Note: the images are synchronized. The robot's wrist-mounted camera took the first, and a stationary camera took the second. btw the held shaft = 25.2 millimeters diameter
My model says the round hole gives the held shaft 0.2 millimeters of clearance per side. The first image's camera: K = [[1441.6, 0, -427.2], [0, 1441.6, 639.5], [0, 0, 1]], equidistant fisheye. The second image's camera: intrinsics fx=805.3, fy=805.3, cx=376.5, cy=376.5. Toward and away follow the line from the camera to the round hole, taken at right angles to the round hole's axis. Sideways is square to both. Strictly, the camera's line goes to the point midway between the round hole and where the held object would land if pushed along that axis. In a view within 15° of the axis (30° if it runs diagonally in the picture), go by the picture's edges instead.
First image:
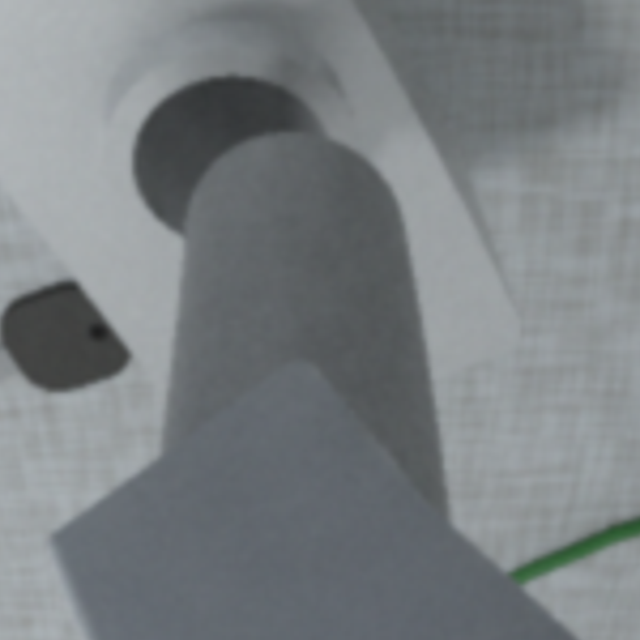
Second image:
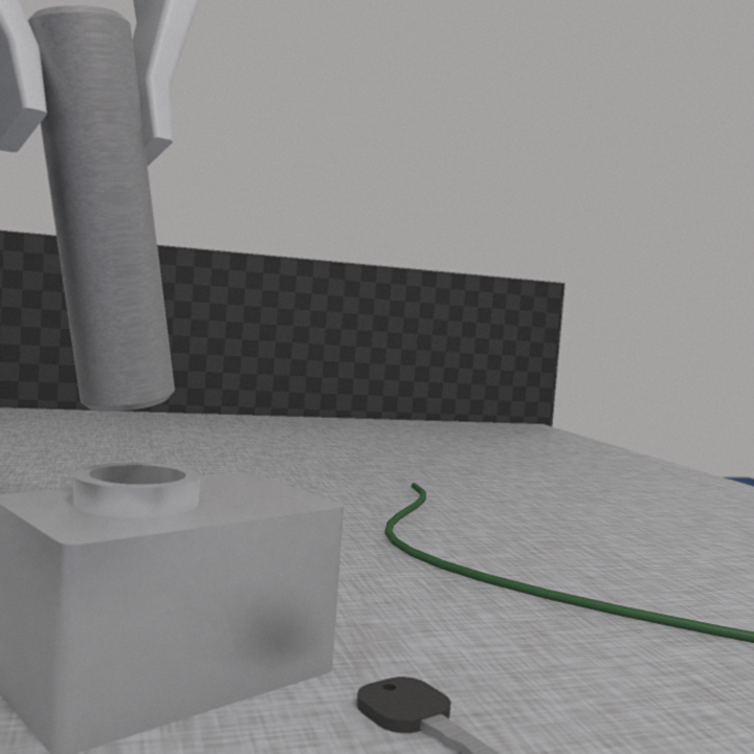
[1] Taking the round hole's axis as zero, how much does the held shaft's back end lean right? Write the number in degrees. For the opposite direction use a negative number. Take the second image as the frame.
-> -10
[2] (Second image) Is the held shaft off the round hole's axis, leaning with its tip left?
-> no
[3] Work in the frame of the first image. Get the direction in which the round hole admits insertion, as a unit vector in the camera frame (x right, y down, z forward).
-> [0.26, -0.78, 0.57]
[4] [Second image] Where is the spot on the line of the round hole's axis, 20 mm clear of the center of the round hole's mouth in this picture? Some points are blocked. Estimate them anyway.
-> (141, 402)
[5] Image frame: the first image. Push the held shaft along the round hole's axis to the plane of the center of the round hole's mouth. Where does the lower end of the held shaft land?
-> (277, 140)
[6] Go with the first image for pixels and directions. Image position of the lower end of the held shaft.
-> (295, 229)
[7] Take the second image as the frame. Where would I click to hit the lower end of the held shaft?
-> (129, 402)
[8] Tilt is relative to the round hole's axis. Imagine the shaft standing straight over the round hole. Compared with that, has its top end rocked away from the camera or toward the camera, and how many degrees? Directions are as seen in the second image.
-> Toward the camera, 5 degrees.
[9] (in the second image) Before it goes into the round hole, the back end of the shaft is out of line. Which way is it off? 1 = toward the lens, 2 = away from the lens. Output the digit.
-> 1
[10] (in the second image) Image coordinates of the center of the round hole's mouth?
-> (138, 474)
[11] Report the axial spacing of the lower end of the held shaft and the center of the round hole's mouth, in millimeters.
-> 19.2 mm
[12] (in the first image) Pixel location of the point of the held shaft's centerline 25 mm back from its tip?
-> (299, 339)
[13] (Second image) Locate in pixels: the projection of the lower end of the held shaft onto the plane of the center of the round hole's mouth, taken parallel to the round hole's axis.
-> (125, 469)
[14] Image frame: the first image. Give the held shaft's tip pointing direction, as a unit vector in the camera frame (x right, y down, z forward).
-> [0.39, -0.66, 0.65]
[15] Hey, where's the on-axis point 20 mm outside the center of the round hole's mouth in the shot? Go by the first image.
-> (246, 259)
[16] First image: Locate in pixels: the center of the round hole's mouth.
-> (232, 165)
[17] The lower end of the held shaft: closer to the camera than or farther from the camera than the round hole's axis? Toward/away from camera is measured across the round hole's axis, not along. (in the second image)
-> farther
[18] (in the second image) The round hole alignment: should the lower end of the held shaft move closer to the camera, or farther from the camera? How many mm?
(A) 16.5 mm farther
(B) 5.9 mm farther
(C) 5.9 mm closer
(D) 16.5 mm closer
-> C
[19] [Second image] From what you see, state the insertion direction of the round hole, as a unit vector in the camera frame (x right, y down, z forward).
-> [-0.07, 0.99, 0.07]
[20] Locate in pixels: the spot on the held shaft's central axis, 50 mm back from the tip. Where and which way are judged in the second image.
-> (105, 220)
